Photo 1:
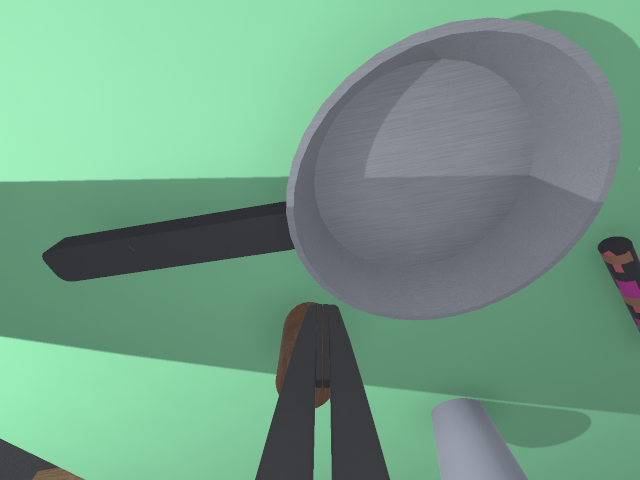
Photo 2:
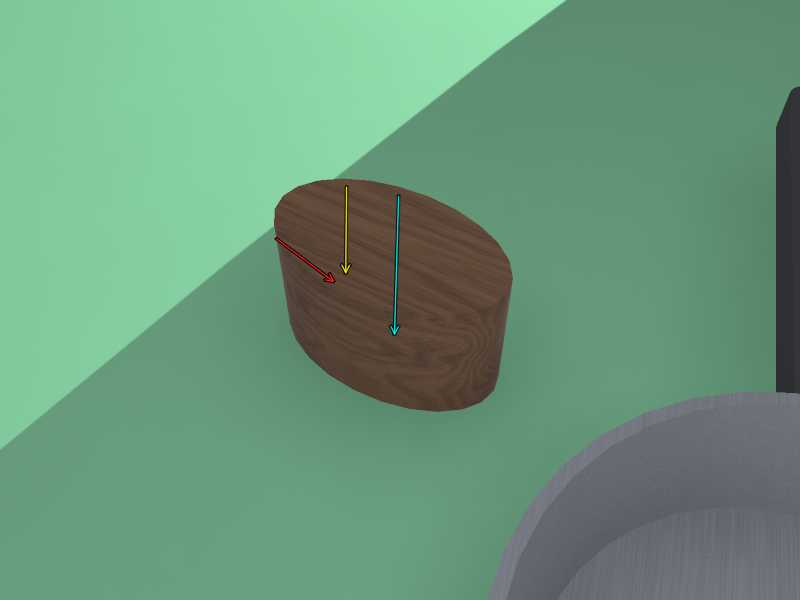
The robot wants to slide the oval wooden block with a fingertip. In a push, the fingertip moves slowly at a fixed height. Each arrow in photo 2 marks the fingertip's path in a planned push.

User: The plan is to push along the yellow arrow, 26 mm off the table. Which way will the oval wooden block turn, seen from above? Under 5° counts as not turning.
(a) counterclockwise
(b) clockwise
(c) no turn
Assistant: a

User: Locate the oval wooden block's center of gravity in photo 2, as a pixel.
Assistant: (390, 294)
